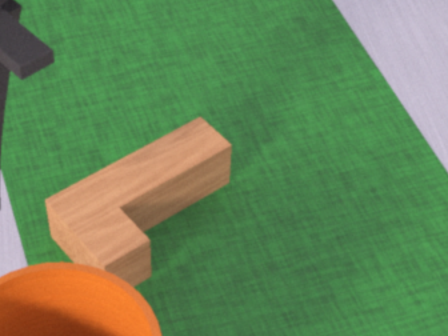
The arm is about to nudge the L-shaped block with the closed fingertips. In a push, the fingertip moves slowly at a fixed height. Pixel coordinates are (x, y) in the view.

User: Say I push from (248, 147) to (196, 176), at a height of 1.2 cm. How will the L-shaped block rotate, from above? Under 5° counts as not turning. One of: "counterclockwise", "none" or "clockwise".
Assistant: none
